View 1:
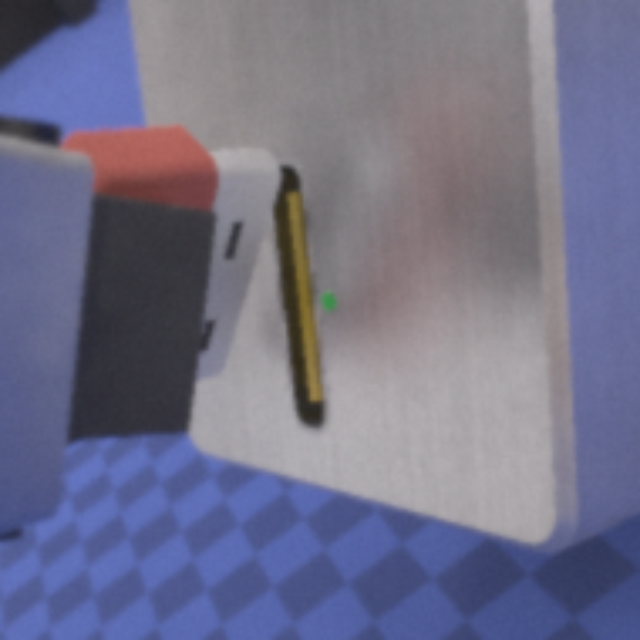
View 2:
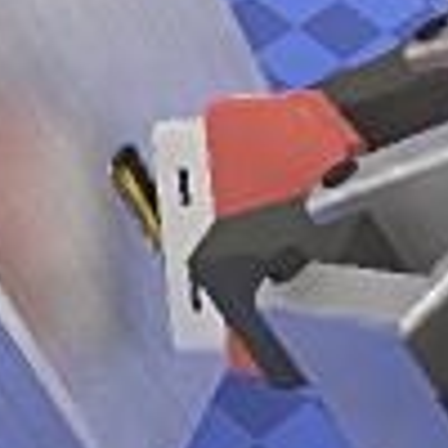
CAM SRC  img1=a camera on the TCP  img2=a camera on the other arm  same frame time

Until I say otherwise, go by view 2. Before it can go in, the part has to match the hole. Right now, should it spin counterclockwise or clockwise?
counterclockwise
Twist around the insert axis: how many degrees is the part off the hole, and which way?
36.4°, clockwise
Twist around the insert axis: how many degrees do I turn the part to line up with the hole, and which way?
36.4°, counterclockwise
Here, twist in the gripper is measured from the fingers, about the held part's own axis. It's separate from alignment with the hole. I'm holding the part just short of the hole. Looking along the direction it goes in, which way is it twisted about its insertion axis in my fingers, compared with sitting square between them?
Clockwise
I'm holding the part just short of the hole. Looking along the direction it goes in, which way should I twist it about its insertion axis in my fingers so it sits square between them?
Counterclockwise
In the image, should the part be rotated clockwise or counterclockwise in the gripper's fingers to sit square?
counterclockwise
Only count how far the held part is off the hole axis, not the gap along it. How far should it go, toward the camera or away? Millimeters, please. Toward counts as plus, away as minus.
-5.9 mm
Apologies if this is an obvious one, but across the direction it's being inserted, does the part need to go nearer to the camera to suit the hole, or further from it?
further
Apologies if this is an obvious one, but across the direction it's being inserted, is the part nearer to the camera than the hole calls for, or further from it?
nearer
